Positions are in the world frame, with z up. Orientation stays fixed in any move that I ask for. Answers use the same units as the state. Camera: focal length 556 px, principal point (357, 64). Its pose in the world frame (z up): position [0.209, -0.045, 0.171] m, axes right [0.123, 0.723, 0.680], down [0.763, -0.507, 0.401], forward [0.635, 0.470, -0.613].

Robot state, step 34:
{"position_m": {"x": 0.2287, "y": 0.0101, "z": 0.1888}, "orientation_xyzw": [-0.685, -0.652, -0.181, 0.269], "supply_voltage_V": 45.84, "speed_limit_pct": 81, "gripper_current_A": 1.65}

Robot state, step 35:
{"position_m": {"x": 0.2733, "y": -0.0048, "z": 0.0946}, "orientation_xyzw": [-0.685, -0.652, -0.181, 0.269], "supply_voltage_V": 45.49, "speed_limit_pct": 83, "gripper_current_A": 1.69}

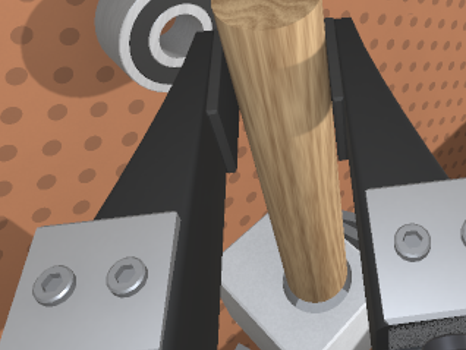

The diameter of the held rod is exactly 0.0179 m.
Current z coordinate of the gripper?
0.0946 m
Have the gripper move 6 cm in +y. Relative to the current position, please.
{"x": 0.0000, "y": 0.0600, "z": 0.0000}
